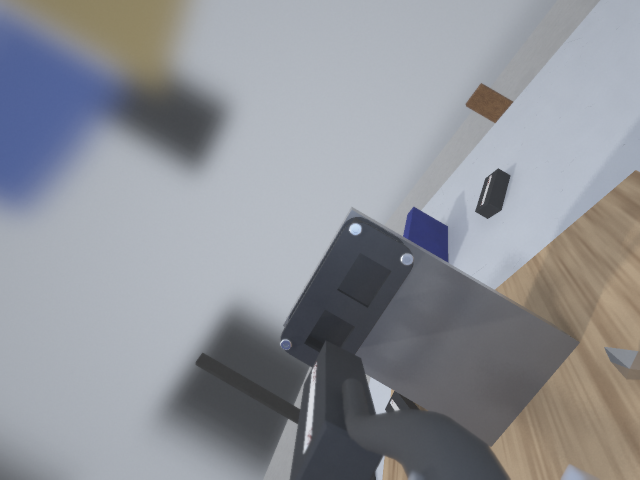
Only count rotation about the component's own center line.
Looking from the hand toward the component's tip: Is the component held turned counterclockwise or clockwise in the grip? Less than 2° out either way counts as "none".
none
